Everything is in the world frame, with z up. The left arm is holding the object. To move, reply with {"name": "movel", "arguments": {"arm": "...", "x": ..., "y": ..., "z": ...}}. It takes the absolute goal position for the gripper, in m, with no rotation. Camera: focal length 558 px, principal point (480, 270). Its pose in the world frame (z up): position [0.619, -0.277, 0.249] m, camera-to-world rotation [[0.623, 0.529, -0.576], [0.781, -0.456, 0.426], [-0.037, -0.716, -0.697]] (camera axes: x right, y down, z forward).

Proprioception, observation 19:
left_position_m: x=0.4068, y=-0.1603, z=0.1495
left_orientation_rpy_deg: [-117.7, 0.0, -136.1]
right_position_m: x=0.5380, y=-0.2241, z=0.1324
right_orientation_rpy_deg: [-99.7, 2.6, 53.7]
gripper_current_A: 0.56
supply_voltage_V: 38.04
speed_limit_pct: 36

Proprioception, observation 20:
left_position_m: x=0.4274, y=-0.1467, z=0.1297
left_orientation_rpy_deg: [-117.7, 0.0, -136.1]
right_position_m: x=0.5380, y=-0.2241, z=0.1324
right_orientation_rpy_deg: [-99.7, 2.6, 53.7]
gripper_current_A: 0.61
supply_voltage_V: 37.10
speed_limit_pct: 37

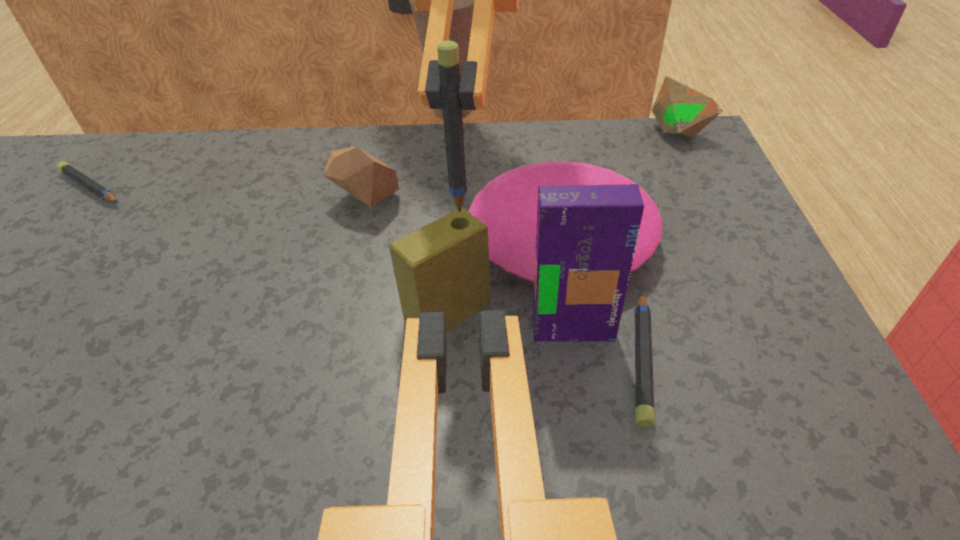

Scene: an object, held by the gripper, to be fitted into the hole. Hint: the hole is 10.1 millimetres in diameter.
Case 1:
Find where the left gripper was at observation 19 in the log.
x=0.4068, y=-0.1603, z=0.1495
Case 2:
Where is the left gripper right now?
x=0.4274, y=-0.1467, z=0.1297
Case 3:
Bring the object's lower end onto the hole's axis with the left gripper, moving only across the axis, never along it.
{"name": "movel", "arguments": {"arm": "left", "x": 0.4293, "y": -0.1485, "z": 0.1297}}
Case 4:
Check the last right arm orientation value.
[-99.7, 2.6, 53.7]
